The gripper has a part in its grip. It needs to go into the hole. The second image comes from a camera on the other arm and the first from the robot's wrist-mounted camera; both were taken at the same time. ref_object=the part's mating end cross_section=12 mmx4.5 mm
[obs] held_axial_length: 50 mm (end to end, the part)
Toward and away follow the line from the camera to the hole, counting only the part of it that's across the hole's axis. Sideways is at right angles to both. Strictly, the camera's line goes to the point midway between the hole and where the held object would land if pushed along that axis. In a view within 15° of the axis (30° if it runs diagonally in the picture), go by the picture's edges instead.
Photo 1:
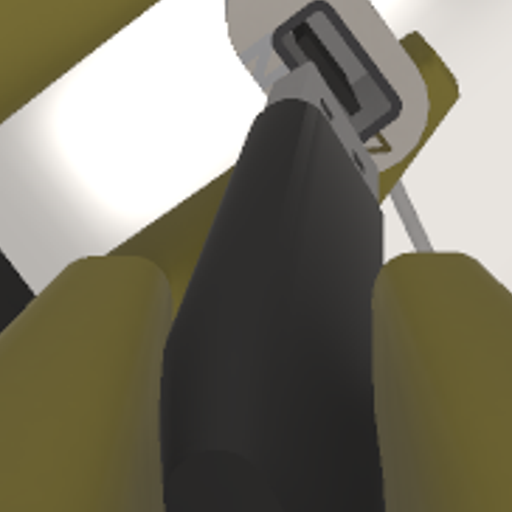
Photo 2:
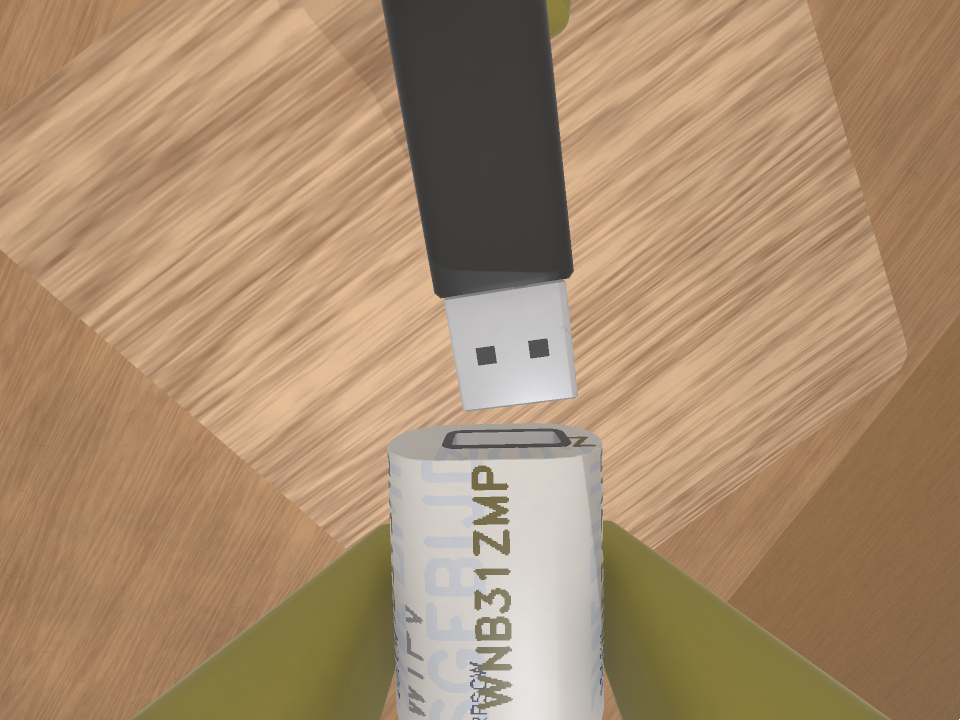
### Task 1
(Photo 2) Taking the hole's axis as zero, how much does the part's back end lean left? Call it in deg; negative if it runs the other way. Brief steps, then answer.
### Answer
Tip at [519, 398]
30 mm back along its center line: [476, 92]
If it were straight, that would be at [514, 116]
The difference has a component of 36.4 px left
At about 10.09 px/mm, that's 36.4 / 10.09 = 3.6 mm
Its back end leans asin(3.6 / 30) = 7° that way, so its tip points right
Answer: 7

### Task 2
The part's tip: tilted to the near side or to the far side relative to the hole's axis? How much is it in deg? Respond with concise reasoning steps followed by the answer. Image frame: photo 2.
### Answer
If it were straight, the part would be seen about 80° from end-on
It's seen about 71° from end-on
Its back end leans 80 - 71 = 9° to the near side, so its tip points to the far side
Answer: far side, 9 deg

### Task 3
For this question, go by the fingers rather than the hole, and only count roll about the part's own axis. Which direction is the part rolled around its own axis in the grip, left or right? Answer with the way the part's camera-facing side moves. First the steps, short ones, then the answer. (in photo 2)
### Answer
Across its tip, its midline runs from [465, 405] to [574, 392]
Square in the fingers, that would run from [476, 395] to [571, 402]
So it's rolled about 31° right
Answer: right

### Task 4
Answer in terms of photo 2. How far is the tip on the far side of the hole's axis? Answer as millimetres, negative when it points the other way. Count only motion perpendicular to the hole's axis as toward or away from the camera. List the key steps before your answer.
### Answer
Photo 2: tip at [519, 398], hole at [505, 437]
Photo 1: tip at [325, 125], hole at [336, 73]
Let g be the gap along the axis, d the offset away from photo 2's camera, and s the offset to the right in photo 2
s ≈ 1.7 mm
In photo 2 it looks 4.2 mm out along the axis: 0.96 g + 0.29 d - 0.01 s = 4.2
In photo 1 it looks -3.0 mm across the axis (right is positive): 0.99 d + 0.17 s = -3.0
Solving: g = 5.4 mm, d = -3.3 mm
Answer: -3.3

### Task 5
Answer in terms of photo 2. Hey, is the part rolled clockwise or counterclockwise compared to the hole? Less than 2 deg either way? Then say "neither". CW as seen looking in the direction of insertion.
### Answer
clockwise

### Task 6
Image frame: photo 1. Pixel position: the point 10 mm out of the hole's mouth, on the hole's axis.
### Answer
[352, 109]

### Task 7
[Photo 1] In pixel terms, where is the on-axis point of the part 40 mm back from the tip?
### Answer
[277, 401]

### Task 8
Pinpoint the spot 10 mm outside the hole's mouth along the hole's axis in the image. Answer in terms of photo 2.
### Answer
[504, 355]

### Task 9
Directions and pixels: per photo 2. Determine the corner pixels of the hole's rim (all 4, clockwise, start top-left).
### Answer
[456, 433], [553, 431], [562, 443], [451, 445]

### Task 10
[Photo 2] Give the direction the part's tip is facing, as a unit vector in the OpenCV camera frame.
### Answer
[0.15, 0.97, 0.18]

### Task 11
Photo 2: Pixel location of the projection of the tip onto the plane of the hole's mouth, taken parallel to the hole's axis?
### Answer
[520, 446]

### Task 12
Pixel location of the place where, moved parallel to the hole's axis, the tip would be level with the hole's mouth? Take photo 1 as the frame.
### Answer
[318, 105]
